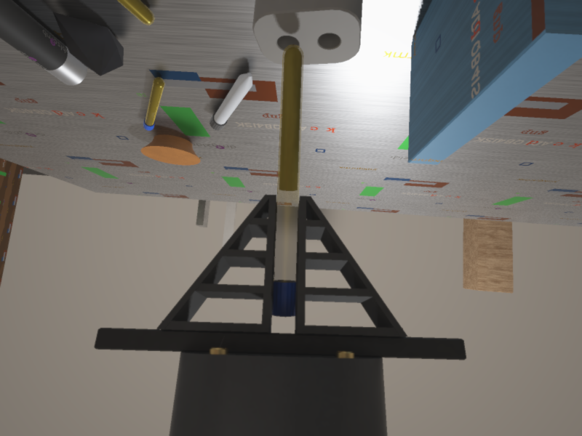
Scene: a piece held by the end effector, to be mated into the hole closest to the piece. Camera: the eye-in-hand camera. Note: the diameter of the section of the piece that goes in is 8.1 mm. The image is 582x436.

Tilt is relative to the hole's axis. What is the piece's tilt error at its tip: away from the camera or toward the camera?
The tip is off by 3° toward the camera.
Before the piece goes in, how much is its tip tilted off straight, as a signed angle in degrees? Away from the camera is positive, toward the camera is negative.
-3°
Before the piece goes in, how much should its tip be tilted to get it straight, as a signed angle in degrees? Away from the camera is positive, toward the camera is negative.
+3°
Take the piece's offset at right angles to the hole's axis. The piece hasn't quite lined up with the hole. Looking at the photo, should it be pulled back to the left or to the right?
It should be pulled back to the left.
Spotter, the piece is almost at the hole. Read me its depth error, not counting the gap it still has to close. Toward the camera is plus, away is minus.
+3.4 mm
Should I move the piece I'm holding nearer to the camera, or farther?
I should move it farther.
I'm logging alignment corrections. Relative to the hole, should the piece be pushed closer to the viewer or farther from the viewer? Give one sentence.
It should be pushed farther from the viewer.
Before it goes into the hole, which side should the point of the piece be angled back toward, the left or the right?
It should be angled back toward the right.
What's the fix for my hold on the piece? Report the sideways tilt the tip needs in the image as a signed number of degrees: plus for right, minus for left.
2°
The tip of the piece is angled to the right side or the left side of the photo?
It is angled to the left side.
